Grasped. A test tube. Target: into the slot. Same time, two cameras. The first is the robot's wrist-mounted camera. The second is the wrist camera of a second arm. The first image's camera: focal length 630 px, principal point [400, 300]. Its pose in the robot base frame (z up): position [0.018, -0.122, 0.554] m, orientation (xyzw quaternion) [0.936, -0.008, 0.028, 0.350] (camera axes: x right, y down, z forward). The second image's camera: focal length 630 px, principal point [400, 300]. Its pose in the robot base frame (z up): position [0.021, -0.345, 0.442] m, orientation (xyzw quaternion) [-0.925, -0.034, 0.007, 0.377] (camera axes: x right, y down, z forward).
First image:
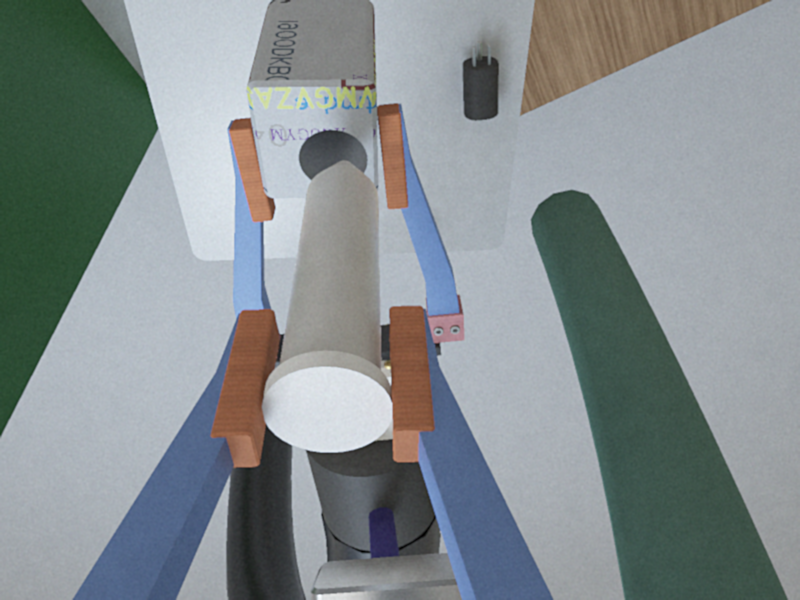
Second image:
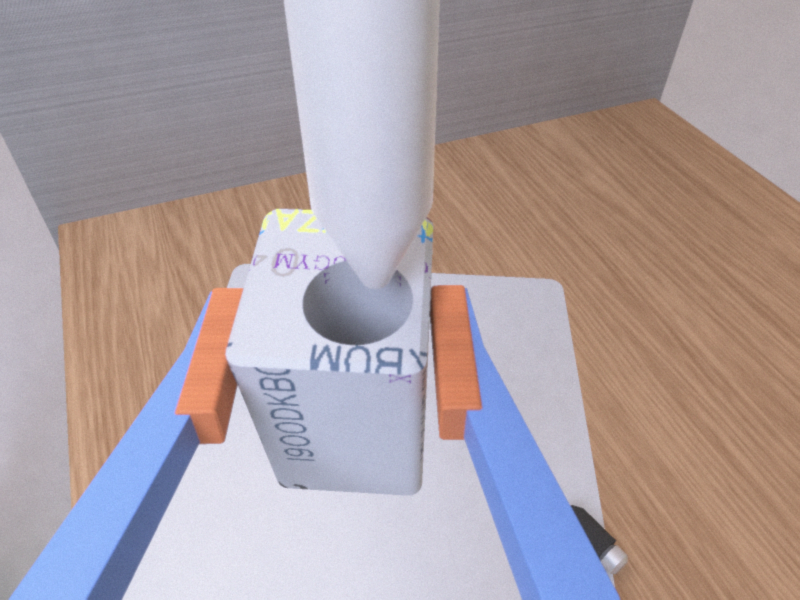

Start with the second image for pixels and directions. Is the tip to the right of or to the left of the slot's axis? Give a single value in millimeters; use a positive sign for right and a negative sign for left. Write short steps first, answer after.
Tip at [375, 279], slot at [357, 299]
Gap along the axis ≈ 6.6 mm
Pushed straight in, it lands at [376, 297]
Its miss has a component of 19.2 px right
Scale that way ≈ 4.17 px/mm
Offset = 19.2 / 4.17 = 4.6 mm
Final answer: +4.6

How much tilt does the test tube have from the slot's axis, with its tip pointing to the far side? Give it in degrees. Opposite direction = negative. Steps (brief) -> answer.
If it were straight, the test tube would be seen about 41° from end-on
It's seen about 47° from end-on
Its rear end leans 47 - 41 = 6° to the far side, so its tip points to the near side
Final answer: -6

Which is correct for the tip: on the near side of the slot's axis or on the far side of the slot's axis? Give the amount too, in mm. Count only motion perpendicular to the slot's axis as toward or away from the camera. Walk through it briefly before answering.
The second image: tip at [375, 279], slot at [357, 299]
The first image: tip at [344, 168], slot at [333, 160]
Let g be the gap along the axis, d the offset away from the second image's camera, and s the offset to the right in the second image
s ≈ 4.6 mm
In the second image it looks 4.2 mm out along the axis: 0.63 g + 0.78 d - 0.02 s = 4.2
In the first image it looks 2.6 mm out along the axis: 0.56 g - 0.79 d - 0.23 s = 2.6
Solving: g = 6.7 mm, d = 0.1 mm
Final answer: far side, 0.1 mm

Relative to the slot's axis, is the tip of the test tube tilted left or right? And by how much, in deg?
left, 1 deg

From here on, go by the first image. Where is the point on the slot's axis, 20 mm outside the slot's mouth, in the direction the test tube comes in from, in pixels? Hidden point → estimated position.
[331, 191]

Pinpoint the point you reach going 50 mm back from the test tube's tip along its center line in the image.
[339, 243]

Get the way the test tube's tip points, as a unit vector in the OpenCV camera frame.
[-0.03, -0.64, 0.77]

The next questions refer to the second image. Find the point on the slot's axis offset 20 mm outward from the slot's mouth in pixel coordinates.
[351, 241]

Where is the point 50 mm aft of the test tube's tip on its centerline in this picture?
[365, 71]

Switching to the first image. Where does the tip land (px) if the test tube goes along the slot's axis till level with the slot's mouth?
[344, 157]
